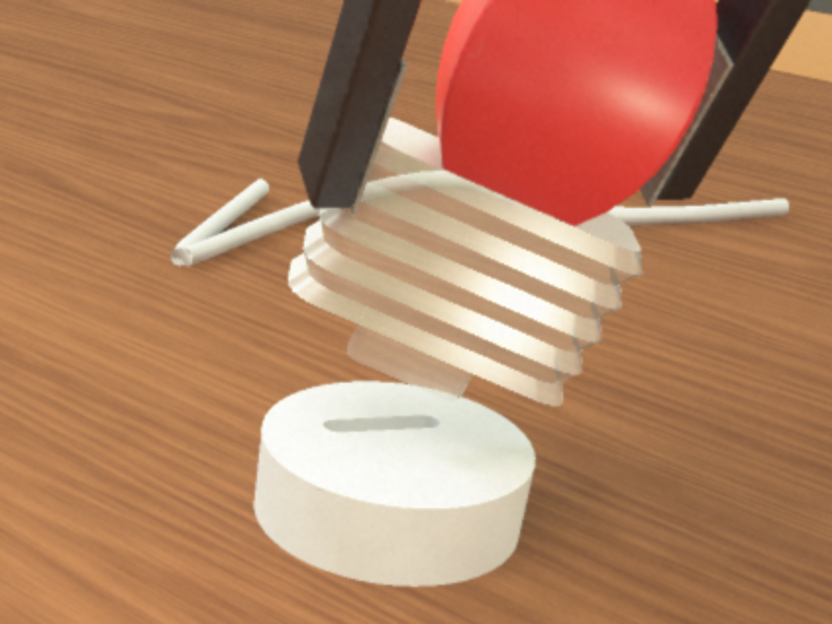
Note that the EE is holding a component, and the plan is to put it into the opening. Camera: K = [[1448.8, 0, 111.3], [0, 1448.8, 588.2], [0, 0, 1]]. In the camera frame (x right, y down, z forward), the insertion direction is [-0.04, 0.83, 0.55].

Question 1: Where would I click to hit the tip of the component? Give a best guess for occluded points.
x=401, y=375

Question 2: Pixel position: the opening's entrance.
x=381, y=423

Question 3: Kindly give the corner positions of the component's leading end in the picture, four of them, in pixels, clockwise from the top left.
x=348, y=348, x=453, y=393, x=454, y=403, x=347, y=357

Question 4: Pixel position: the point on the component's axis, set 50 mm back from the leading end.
x=543, y=109

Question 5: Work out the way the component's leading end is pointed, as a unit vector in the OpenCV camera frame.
[-0.35, 0.78, 0.52]

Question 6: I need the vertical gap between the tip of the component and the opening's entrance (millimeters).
12.5 mm

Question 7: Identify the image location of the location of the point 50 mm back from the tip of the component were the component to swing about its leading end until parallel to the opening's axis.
x=447, y=88

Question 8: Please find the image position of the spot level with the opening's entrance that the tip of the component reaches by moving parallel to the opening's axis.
x=391, y=438

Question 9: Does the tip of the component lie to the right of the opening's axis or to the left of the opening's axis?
Right

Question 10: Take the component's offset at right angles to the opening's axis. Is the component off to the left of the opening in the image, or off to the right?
It's off to the right.

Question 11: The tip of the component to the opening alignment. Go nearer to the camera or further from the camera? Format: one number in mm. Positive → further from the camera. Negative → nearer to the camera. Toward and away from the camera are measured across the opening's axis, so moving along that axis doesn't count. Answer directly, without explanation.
+5.5

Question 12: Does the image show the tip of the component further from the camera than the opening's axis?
No

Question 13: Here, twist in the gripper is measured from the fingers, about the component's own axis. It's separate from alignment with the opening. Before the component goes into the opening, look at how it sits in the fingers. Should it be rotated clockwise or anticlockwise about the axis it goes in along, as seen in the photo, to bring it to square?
It should be rotated anticlockwise.

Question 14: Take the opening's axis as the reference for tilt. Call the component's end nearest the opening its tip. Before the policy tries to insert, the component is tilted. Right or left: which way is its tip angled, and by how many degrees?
Left, 18 degrees

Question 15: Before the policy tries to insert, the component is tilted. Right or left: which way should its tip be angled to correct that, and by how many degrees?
Right, 18 degrees

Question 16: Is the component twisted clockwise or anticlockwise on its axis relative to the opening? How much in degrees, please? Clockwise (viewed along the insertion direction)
Clockwise, 20°

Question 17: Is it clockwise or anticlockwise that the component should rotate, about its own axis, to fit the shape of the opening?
Anticlockwise

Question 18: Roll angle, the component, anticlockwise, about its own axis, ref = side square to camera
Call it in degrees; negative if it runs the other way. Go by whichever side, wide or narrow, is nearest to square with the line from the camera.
+10
